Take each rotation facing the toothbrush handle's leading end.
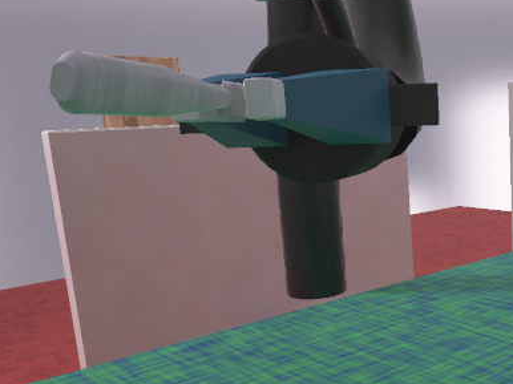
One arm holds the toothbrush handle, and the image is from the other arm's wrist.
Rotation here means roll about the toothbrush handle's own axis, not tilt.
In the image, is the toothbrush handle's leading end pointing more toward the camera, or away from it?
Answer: Toward

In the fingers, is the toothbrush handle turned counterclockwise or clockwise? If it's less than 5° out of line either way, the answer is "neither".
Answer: Clockwise
